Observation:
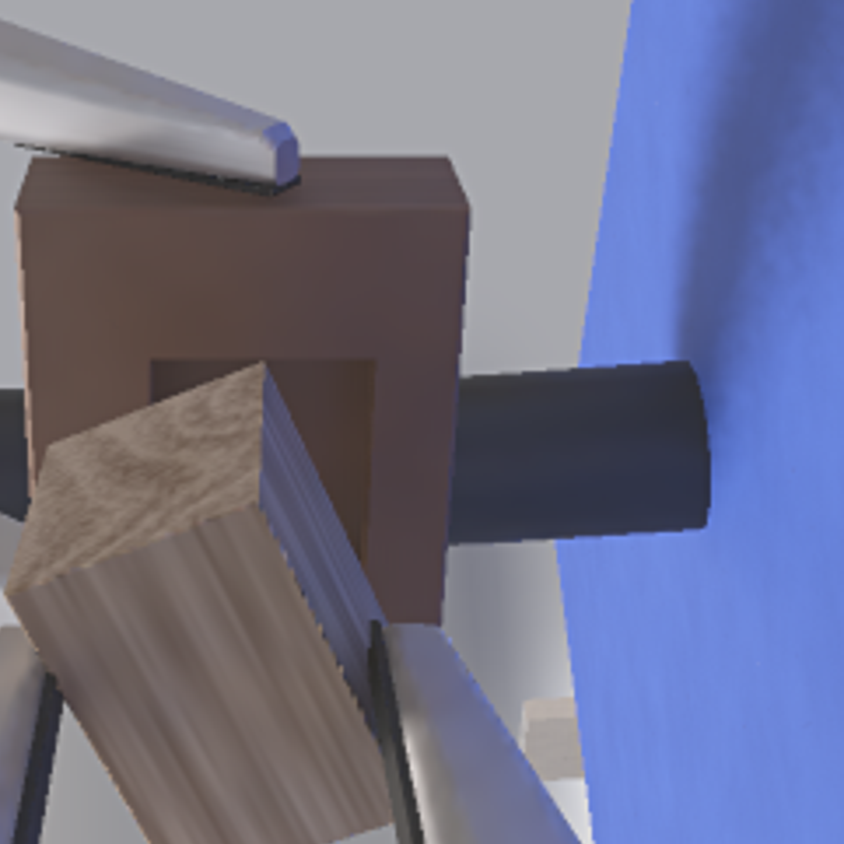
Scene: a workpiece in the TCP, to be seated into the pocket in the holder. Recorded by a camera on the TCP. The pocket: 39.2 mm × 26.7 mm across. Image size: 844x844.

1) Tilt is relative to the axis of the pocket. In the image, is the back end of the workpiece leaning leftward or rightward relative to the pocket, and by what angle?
Leftward, 2°
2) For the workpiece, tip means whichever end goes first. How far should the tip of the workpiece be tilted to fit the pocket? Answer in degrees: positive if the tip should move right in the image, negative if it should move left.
-2°
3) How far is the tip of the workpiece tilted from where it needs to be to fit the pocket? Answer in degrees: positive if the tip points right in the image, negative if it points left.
+2°
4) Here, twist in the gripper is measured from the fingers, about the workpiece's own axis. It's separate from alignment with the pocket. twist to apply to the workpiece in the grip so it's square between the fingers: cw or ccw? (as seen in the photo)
cw
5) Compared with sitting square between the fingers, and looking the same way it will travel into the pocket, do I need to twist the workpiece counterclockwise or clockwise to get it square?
clockwise
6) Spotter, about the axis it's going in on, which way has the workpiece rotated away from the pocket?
Counterclockwise
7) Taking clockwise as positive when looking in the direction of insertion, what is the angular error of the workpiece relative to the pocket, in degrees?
-24°
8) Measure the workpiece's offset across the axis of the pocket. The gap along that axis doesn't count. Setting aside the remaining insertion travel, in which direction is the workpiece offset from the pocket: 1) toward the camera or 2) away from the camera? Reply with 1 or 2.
1
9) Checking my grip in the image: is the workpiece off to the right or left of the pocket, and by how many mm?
Left, 4.0 mm
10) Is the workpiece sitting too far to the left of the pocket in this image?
Yes
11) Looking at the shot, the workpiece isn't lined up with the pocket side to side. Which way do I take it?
Right
